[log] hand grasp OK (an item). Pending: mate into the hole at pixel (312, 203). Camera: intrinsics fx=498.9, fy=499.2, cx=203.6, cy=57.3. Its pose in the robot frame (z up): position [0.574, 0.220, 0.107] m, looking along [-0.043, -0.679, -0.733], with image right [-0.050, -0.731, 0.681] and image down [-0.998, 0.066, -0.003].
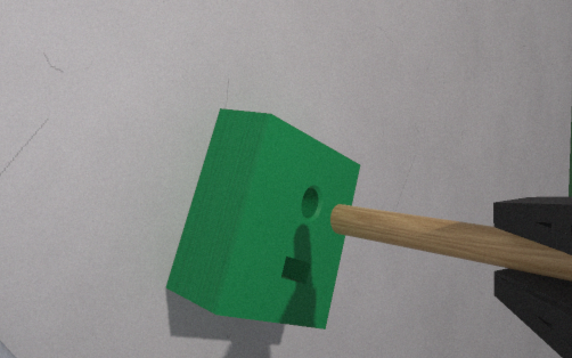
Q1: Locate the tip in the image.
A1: [339, 218]

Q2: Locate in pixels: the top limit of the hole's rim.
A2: [315, 188]

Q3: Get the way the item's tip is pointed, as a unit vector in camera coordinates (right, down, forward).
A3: [-0.61, 0.11, 0.78]

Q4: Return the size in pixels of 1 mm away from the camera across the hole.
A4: 1.9

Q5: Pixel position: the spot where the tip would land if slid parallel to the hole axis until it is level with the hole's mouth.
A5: [298, 208]

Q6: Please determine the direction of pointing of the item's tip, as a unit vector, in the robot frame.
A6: [-0.11, -0.07, -0.99]

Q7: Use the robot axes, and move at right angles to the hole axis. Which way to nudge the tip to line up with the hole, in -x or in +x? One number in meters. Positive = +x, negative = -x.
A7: -0.0005

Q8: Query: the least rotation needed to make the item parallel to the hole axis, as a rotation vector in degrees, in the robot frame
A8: [4, -6, 0]

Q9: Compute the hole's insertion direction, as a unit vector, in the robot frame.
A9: [0.00, 0.00, -1.00]

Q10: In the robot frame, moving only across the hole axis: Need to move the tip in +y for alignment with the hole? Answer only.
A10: no

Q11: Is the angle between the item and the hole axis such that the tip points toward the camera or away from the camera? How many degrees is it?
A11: away, 6°

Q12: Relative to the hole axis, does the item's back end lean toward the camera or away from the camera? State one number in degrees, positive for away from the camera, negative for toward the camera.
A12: -6

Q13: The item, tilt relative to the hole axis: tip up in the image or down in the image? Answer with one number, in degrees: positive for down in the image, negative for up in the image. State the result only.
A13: +4

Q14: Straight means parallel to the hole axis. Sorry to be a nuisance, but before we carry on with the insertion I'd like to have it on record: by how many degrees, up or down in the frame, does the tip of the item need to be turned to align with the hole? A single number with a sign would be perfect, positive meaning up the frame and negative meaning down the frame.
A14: +4°

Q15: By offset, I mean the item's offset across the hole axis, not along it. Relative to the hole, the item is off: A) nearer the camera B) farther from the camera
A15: A
